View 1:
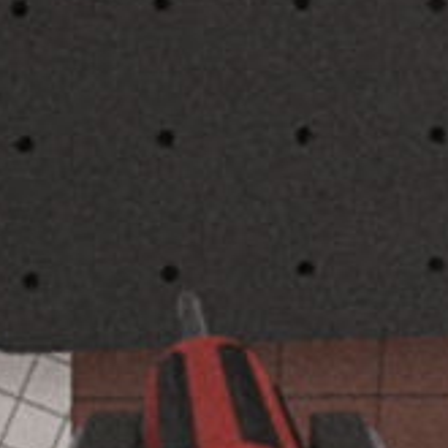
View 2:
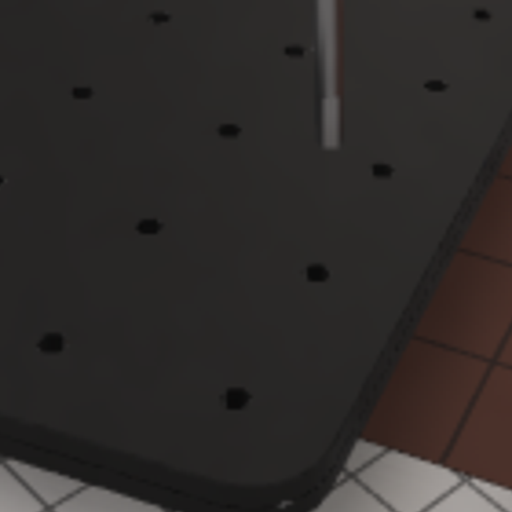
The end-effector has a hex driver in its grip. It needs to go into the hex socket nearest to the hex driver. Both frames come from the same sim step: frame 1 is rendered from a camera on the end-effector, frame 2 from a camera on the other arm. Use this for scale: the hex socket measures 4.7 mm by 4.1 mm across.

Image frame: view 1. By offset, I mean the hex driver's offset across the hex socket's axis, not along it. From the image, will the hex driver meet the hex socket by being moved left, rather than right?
Yes
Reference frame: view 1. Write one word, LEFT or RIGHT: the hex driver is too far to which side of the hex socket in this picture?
RIGHT
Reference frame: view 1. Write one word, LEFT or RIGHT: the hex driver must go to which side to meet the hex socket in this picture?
LEFT
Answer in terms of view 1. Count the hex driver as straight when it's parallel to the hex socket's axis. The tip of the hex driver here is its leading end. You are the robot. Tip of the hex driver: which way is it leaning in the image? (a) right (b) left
a
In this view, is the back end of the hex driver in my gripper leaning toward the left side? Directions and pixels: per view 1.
Yes
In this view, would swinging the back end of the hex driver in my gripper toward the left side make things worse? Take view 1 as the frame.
Yes
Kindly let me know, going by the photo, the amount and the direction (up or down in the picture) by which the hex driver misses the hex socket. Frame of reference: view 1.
Down, 1.4 mm
